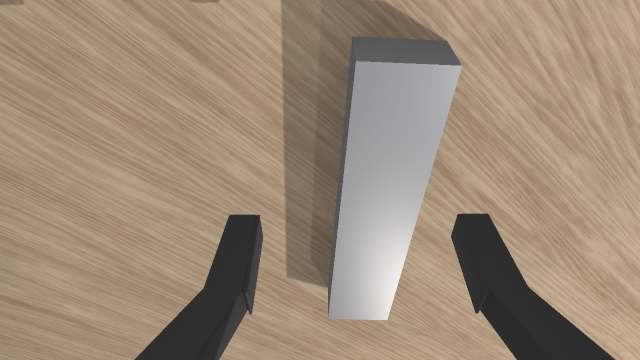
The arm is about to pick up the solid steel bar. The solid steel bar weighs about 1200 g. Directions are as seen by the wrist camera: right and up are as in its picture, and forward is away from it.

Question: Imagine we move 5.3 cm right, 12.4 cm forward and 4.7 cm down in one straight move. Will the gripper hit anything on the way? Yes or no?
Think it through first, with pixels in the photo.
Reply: Path of the gripper's tip: (357, 225) to (424, 278)
Height above the table: 7.3 cm to 0.9 cm
After 11.3 cm, a finger hits the solid steel bar at (361, 277).
Answer: Yes
